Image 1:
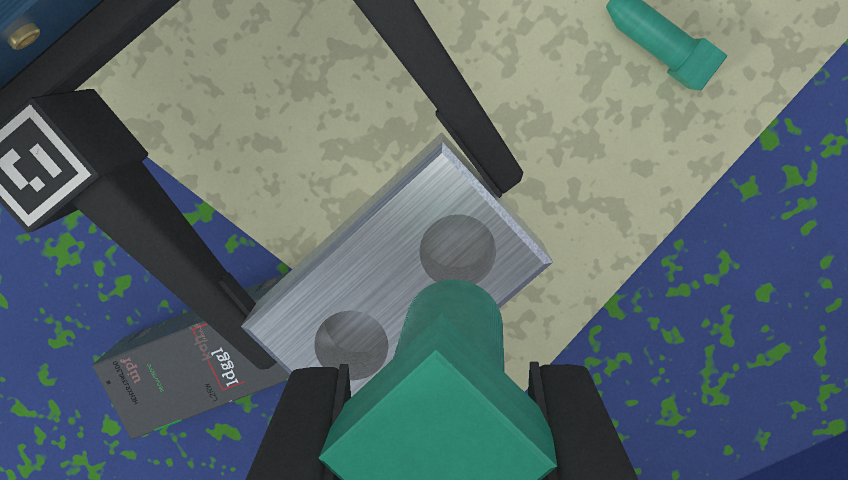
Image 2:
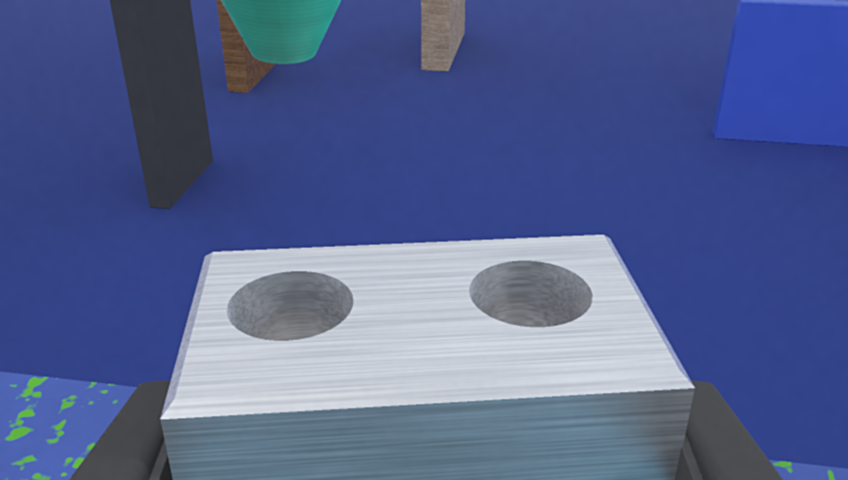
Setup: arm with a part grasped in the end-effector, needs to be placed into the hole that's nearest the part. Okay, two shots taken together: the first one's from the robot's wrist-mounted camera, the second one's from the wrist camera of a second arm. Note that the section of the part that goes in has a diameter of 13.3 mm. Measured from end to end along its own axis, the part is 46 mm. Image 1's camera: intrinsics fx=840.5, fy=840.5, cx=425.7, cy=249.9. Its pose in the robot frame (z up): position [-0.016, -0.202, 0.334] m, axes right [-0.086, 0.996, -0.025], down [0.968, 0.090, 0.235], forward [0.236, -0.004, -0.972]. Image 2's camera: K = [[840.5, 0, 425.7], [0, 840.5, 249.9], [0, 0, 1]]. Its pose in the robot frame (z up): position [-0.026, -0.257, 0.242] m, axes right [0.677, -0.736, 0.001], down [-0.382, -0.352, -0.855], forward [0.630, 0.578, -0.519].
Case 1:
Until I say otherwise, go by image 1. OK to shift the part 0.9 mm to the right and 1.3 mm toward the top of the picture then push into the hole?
Not yet. Tilt the part's rear end 3.7 degrees to the right, pivoting on its tip. Then make that move, and guide it straight in.
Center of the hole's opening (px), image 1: (457, 251)
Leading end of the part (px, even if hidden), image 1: (456, 307)
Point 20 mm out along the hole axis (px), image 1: (461, 284)
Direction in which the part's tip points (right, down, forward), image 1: [0.08, -0.25, 0.97]
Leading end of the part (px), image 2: (283, 52)
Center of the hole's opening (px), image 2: (290, 303)
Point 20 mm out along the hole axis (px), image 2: (273, 128)
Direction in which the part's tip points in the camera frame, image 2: [-0.05, 0.84, 0.54]
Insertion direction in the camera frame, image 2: [0.00, 0.87, 0.50]
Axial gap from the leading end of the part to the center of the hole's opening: 27.2 mm
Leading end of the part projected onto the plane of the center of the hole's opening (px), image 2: (305, 301)
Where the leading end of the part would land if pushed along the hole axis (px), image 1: (452, 258)
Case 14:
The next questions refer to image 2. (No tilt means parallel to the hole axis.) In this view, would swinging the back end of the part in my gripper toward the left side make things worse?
No
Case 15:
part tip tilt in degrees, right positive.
-2.4
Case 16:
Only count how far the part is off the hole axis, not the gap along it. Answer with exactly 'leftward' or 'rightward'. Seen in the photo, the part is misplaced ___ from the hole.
rightward
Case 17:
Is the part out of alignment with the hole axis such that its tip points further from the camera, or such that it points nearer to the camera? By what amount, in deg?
Further, 2.9 degrees
